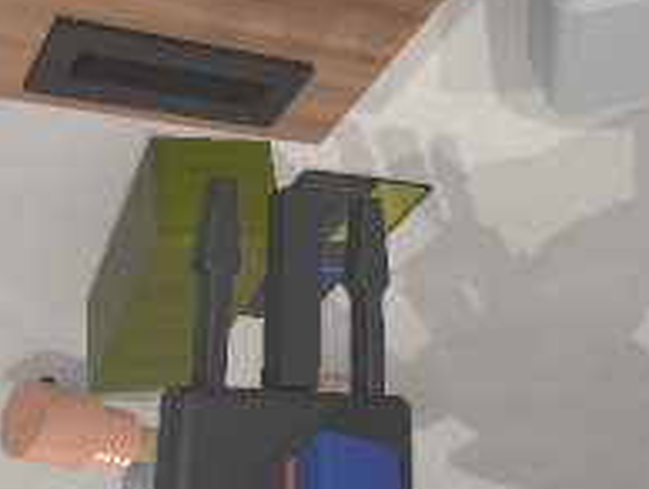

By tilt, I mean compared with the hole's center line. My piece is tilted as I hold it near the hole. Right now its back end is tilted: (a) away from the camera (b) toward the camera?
a
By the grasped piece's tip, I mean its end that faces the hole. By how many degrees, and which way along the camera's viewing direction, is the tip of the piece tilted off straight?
17° toward the camera
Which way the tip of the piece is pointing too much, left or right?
It points too much to the right.
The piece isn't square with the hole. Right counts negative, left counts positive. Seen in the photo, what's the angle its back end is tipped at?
11°
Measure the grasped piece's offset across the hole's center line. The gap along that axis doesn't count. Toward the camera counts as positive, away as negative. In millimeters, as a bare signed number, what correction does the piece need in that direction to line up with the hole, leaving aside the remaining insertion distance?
8.9
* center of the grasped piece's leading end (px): (295, 190)
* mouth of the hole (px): (172, 81)
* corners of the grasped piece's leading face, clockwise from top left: (202, 182), (218, 174), (383, 198), (363, 205)
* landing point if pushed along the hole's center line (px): (280, 106)
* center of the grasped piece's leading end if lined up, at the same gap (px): (180, 169)
